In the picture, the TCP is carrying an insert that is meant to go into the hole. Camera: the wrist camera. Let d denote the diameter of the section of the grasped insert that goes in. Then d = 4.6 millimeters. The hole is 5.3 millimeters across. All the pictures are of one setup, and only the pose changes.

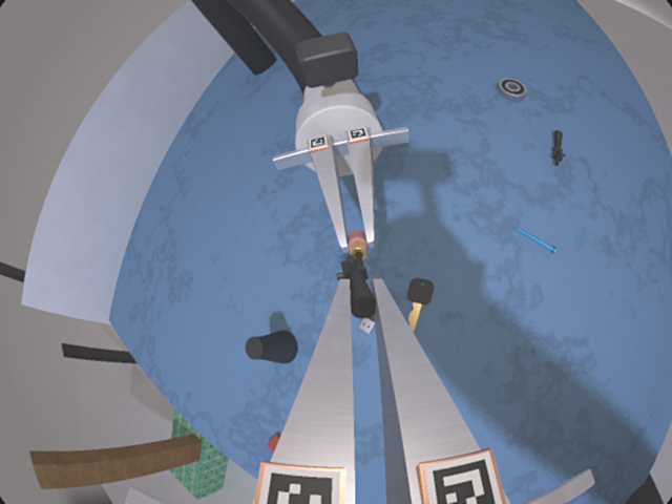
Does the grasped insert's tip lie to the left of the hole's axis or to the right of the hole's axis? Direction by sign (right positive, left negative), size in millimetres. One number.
-5.1
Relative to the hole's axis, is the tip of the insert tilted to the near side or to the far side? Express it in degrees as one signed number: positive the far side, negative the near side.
4
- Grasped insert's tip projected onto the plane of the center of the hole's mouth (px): [350, 255]

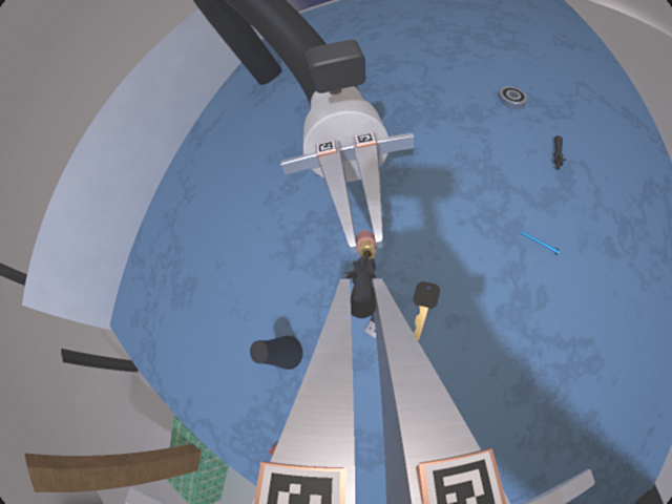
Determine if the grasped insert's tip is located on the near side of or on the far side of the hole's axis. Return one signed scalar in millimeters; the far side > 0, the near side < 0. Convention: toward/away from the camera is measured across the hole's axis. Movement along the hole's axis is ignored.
0.5
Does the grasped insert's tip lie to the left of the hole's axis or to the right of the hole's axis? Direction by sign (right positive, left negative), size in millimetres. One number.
-2.2
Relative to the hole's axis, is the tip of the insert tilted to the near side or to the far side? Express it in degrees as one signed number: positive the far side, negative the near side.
3
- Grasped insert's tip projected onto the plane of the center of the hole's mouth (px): [364, 255]

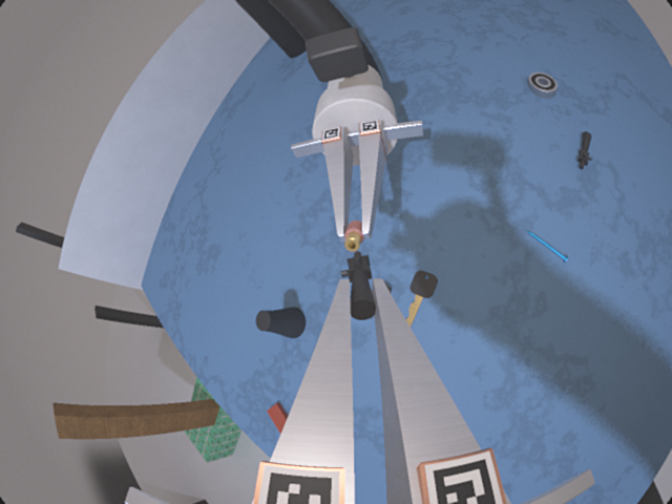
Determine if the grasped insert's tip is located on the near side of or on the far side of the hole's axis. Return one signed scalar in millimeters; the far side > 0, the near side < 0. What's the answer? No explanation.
-4.1
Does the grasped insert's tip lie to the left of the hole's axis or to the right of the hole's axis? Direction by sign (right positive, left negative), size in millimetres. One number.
4.7
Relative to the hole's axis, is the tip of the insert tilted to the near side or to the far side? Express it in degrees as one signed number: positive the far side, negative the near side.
6
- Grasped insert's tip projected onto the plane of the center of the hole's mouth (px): [360, 242]

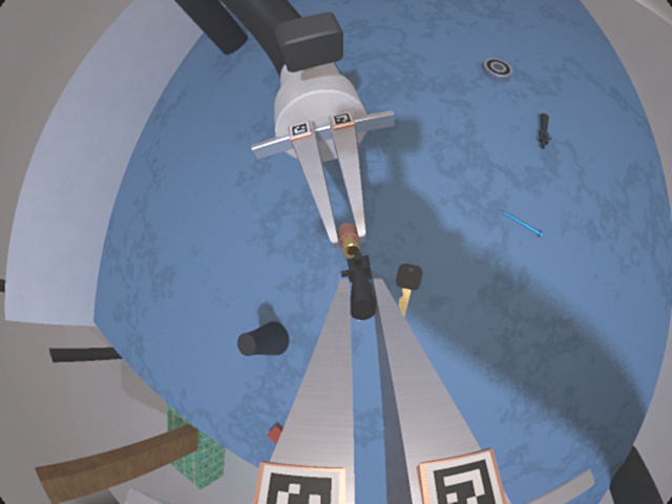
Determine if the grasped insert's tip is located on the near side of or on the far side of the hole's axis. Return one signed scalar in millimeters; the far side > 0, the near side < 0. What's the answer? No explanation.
2.4
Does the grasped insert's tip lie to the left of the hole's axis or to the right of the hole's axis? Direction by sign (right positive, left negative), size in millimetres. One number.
3.3
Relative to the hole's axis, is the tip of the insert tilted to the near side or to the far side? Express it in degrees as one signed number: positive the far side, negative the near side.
7
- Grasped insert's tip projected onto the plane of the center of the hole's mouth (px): [357, 253]

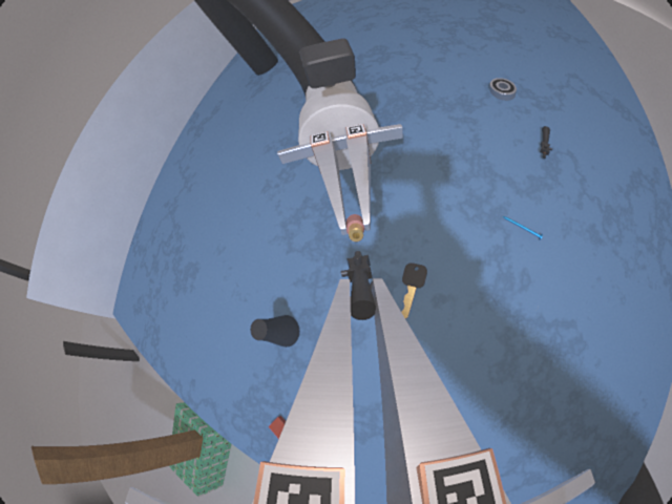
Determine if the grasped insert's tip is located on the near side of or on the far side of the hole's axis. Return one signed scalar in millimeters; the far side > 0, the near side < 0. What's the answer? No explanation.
-0.1
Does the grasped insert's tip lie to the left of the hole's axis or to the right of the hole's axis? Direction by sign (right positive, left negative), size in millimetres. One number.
0.0
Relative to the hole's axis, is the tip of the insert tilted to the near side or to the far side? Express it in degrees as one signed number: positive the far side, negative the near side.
0
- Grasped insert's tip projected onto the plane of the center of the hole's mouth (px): [356, 235]

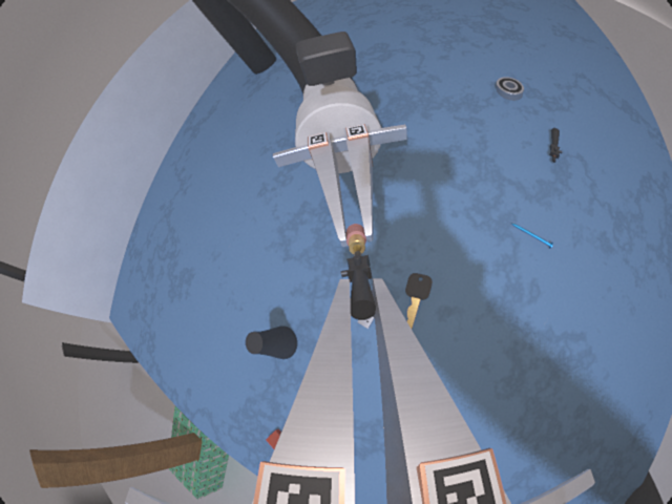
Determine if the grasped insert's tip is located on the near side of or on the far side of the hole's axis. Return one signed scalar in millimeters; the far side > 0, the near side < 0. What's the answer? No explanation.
0.0
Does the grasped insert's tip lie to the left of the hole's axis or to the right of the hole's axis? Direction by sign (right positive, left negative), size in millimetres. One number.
0.0
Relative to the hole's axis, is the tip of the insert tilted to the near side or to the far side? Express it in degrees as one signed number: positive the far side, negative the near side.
0
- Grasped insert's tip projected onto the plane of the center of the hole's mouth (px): [357, 248]

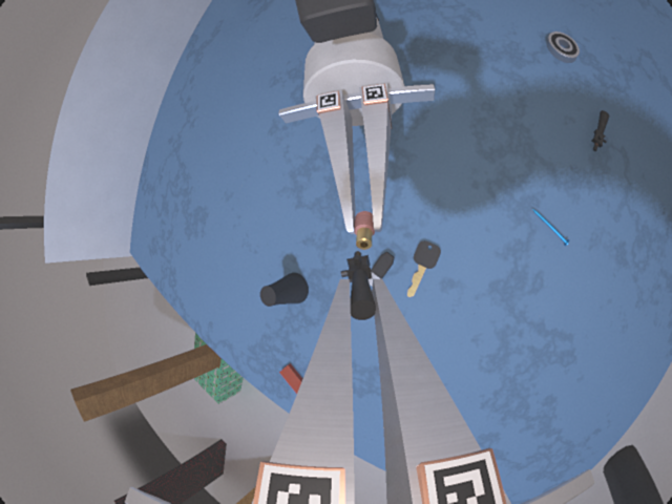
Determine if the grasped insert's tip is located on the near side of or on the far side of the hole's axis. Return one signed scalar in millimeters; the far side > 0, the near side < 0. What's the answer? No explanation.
-0.5
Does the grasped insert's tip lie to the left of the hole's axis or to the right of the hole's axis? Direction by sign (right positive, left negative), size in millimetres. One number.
-3.3
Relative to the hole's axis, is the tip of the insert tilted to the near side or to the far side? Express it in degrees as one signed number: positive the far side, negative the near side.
23
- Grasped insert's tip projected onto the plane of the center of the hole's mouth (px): [358, 244]

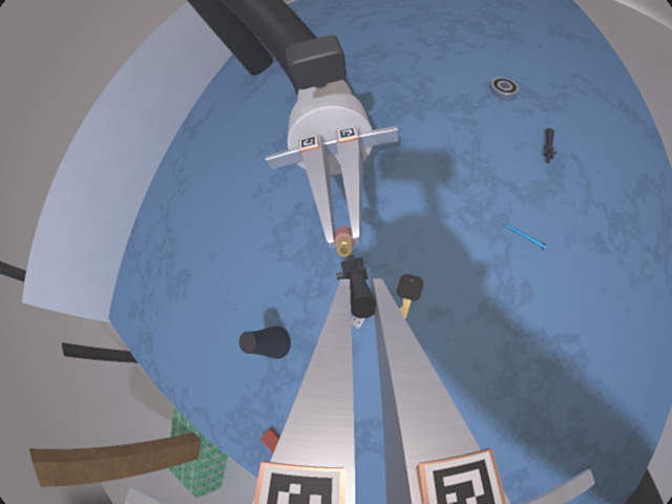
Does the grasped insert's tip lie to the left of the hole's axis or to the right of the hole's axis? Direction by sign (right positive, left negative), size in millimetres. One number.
3.7
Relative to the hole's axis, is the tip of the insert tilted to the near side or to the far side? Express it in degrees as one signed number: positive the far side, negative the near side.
4
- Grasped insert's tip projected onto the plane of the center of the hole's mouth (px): [350, 250]
